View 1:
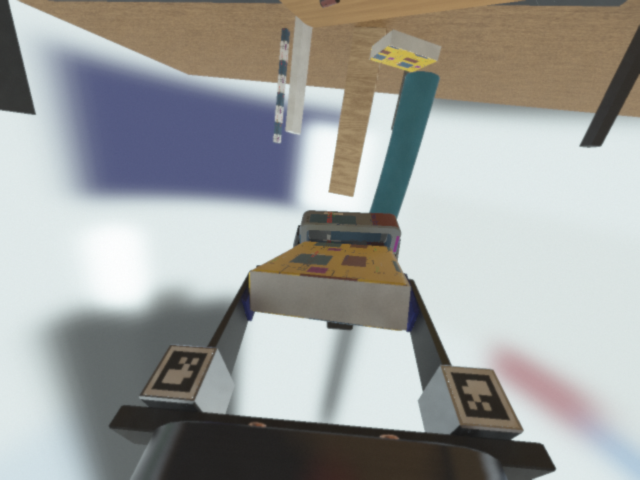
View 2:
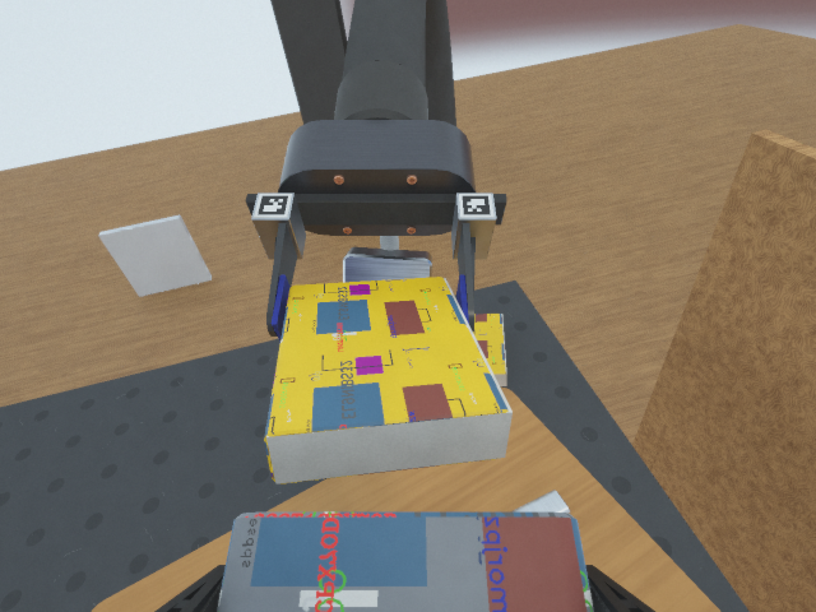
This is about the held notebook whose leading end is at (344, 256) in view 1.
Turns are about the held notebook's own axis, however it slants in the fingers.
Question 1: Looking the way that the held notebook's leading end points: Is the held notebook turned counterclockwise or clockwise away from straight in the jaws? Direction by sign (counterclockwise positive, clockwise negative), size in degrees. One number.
0.6
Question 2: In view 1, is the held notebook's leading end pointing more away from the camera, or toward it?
Away
